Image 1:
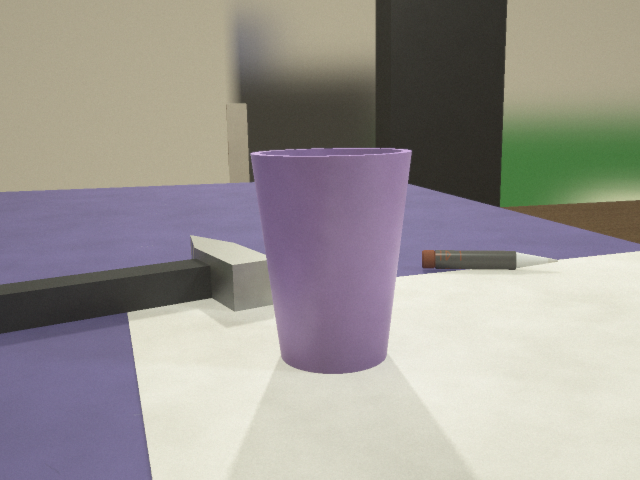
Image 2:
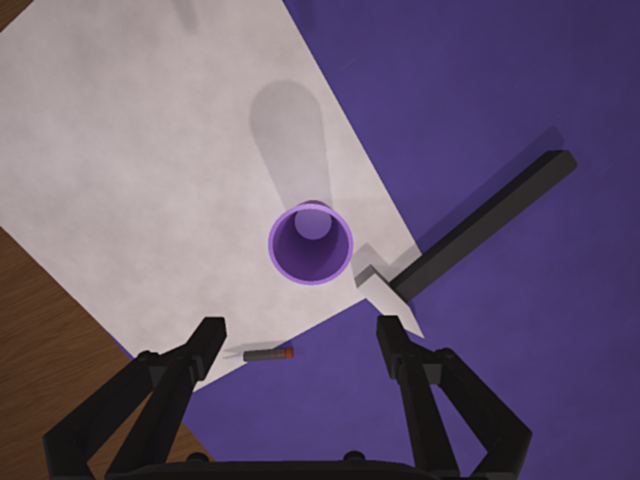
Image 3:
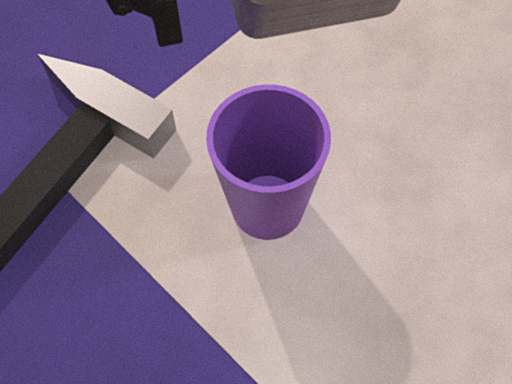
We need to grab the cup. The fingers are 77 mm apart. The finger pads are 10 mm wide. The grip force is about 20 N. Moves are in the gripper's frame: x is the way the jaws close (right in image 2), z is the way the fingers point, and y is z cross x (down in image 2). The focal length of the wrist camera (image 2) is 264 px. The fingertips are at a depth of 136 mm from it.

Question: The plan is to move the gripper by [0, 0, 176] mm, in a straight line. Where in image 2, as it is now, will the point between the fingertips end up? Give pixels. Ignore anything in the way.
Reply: [311, 233]

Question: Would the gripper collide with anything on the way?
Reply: Yes

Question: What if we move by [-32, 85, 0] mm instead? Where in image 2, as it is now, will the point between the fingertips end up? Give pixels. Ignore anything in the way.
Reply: [252, 447]

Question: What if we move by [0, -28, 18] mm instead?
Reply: [302, 261]

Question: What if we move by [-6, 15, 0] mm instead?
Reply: [290, 350]
